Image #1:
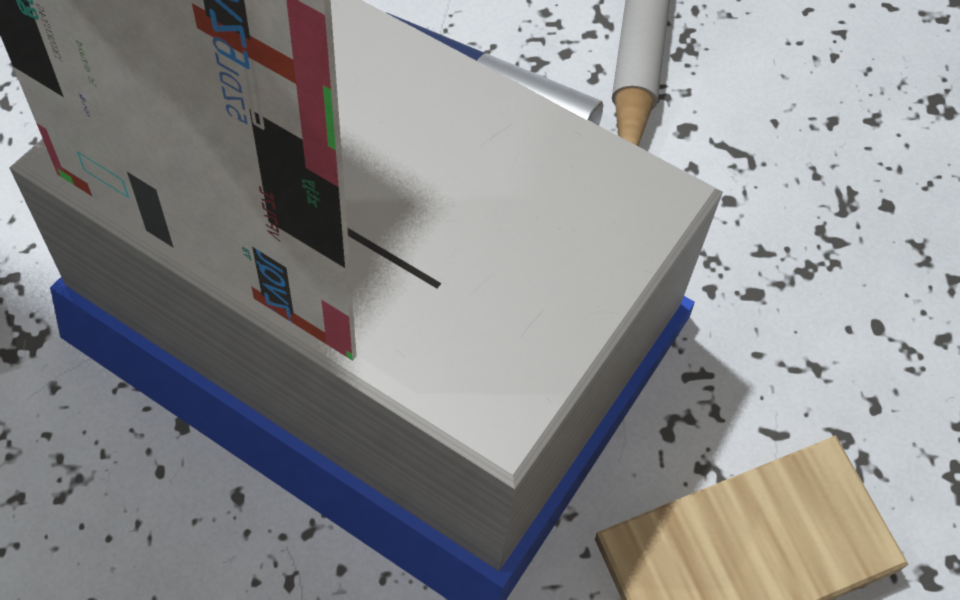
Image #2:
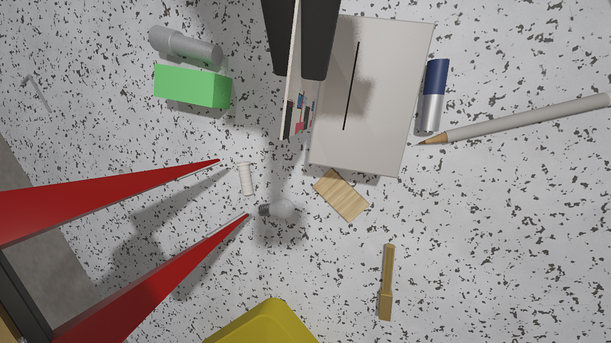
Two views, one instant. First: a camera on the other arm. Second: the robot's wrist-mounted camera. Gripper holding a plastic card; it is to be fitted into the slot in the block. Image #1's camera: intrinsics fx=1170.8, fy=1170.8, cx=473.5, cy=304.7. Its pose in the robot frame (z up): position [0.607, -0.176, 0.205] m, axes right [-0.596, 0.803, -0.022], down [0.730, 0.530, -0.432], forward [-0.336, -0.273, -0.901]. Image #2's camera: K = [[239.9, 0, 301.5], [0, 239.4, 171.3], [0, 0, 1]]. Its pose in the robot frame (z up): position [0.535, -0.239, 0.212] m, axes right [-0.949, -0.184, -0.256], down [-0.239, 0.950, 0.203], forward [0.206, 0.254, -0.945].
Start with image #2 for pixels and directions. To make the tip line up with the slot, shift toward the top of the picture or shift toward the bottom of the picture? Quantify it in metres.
down, 0.002 m

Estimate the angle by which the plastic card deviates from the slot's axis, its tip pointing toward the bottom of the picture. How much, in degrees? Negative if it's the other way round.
-0.3

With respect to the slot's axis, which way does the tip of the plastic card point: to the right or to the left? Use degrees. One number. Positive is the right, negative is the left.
-0.3
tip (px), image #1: (201, 262)
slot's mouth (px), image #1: (296, 201)
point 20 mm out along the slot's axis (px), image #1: (284, 117)
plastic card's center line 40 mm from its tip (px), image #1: (148, 66)
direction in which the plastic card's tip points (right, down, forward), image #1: [-0.05, 0.52, 0.85]
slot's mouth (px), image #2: (350, 87)
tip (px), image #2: (316, 82)
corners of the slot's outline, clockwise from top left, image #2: (357, 43), (359, 43), (344, 128), (342, 128)
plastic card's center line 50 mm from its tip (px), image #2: (307, 66)
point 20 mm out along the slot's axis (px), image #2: (352, 83)
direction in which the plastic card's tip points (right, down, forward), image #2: [0.14, -0.23, 0.96]
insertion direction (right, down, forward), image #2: [0.14, -0.22, 0.96]
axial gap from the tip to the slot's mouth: 0.009 m
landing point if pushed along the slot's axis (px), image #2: (318, 84)
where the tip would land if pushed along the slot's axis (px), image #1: (210, 296)
